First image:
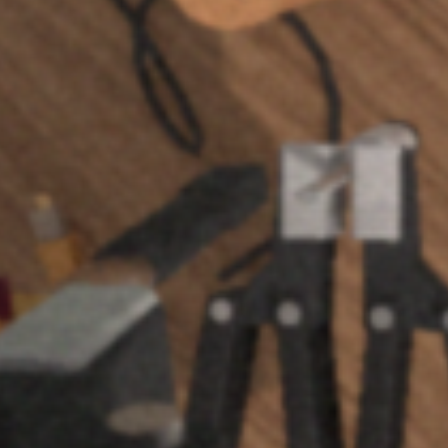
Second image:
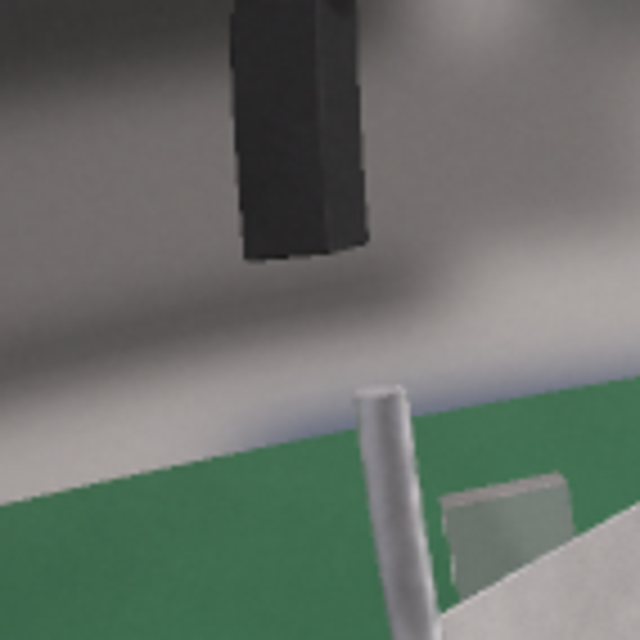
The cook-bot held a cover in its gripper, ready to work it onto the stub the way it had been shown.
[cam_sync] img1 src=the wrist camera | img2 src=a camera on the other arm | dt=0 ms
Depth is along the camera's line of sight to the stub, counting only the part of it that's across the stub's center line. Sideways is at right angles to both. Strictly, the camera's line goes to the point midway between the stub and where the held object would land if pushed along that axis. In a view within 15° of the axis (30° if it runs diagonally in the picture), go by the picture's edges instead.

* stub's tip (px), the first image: [306, 196]
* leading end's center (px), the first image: [242, 182]
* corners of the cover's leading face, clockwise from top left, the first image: [215, 164], [266, 163], [269, 201], [218, 202]
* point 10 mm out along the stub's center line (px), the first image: [293, 204]
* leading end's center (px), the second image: [307, 253]
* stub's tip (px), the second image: [379, 385]
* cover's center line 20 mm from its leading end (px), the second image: [293, 22]
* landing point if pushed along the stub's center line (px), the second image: [319, 382]
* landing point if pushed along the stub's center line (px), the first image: [260, 174]
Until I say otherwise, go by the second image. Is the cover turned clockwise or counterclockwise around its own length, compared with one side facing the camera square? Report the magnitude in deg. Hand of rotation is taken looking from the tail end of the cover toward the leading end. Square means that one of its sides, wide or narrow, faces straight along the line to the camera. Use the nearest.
clockwise, 33.8°
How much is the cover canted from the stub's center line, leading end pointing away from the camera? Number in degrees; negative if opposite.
3.5
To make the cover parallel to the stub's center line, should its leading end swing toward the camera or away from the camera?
toward
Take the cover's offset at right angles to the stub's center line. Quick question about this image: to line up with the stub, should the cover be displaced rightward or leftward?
It should be displaced rightward.
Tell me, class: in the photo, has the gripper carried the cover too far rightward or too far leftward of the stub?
It has carried it too far leftward.
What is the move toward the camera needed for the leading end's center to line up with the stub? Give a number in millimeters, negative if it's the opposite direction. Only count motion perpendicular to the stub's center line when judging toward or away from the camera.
8.2
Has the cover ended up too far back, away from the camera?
Yes
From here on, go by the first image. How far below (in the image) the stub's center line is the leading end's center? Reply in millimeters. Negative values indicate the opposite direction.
-7.6
